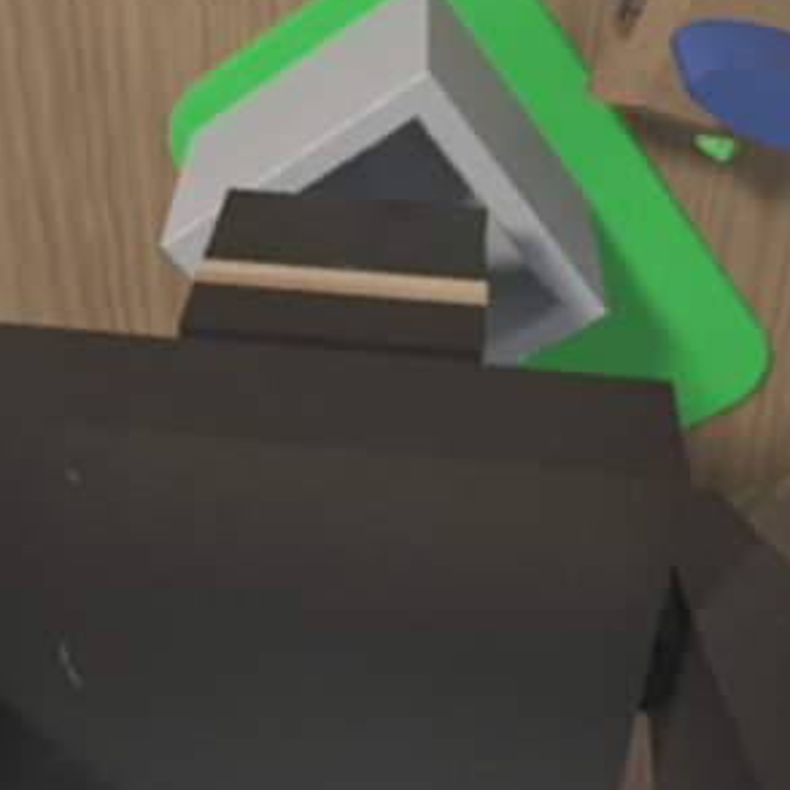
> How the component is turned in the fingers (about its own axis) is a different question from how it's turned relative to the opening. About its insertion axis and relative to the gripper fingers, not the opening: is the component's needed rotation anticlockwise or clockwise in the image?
anticlockwise
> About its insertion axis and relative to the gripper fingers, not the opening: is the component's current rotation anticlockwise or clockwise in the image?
clockwise
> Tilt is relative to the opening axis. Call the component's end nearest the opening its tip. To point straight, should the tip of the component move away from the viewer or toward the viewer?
toward
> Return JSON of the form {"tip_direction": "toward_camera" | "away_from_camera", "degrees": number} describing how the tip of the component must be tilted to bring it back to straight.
{"tip_direction": "toward_camera", "degrees": 3}
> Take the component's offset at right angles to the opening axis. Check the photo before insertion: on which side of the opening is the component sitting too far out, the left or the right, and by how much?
The left, 4 mm
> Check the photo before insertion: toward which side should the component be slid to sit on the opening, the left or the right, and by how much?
The right, 4 mm
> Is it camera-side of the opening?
Yes.
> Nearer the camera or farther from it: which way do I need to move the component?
Farther from it.
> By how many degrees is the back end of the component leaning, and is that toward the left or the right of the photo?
3°, toward the left.
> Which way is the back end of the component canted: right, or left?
It's canted left.
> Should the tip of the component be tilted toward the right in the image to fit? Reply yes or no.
no
